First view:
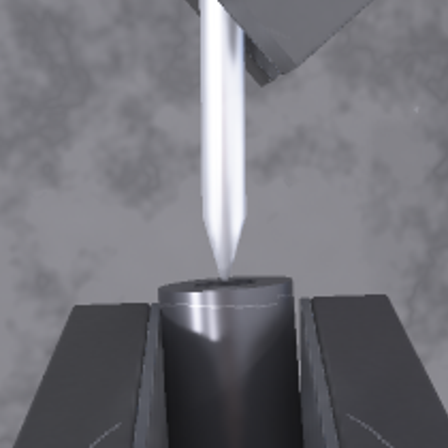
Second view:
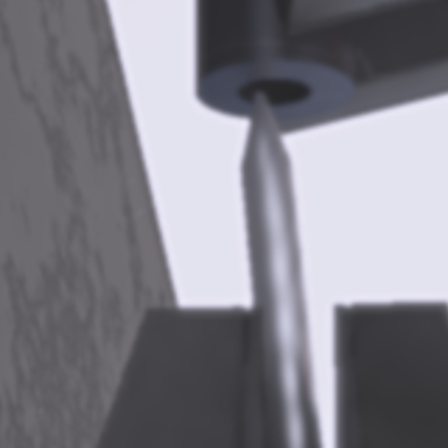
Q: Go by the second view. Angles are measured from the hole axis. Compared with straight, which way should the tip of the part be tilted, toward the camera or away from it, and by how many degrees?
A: Toward the camera, 3°
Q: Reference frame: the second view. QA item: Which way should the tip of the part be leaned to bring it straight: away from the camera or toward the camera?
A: The tip should be leaned 3° toward the camera.
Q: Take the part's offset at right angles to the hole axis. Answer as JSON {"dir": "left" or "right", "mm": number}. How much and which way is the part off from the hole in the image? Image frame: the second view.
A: {"dir": "left", "mm": 1}
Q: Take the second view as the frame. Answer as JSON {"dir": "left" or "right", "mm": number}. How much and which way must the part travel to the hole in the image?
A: {"dir": "right", "mm": 1}
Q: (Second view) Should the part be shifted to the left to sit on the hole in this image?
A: No
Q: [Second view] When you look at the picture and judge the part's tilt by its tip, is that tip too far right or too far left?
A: The tip is too far left.
